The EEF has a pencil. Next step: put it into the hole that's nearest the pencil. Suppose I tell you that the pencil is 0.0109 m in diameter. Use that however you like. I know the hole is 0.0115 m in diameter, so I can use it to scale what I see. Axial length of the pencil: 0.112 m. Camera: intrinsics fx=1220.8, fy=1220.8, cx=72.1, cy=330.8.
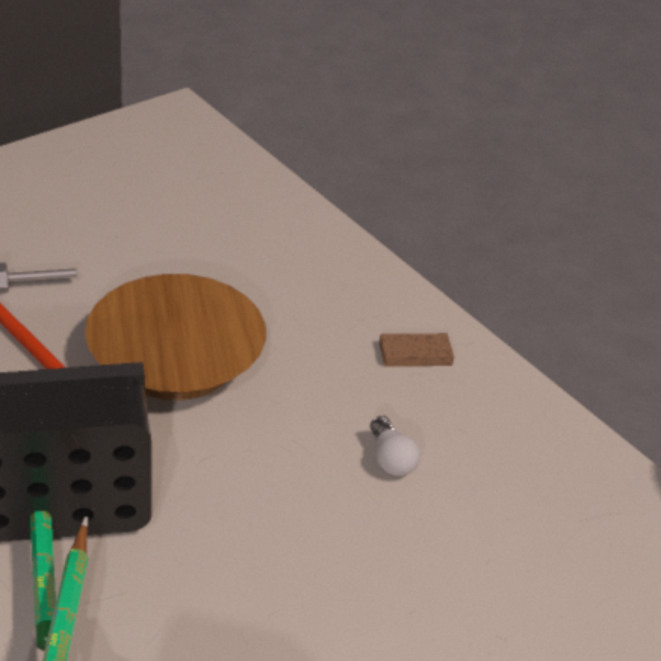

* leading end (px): (86,518)
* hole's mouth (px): (81,486)
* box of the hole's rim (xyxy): [70, 478, 92, 494]
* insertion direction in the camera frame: [-0.06, -0.65, 0.76]
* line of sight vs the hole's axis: 48 degrees
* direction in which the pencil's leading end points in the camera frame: [0.17, -0.62, 0.76]
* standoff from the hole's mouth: 19 mm
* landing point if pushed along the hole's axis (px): (83,490)
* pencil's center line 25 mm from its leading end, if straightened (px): (89,557)
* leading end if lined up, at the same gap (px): (83,514)
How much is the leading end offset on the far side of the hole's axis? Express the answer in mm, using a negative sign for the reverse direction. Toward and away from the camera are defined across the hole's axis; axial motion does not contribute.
3
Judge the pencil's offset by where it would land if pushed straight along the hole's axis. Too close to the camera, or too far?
Too far.
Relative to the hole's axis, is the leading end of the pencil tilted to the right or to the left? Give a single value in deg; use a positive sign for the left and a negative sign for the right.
-13
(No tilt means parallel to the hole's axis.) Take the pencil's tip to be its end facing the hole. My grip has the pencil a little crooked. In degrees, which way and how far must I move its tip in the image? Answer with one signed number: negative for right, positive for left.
13°
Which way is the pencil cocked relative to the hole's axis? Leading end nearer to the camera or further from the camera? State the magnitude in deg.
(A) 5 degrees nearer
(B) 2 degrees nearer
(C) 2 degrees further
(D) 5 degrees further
C
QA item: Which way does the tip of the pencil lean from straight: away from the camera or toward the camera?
The tip leans 2° away from the camera.
